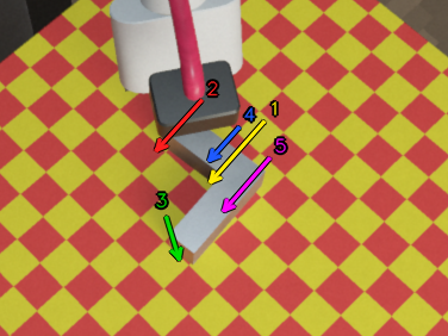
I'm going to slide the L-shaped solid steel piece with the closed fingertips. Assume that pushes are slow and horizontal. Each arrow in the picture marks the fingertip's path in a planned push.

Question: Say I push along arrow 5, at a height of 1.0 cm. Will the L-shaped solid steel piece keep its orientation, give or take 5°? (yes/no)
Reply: no
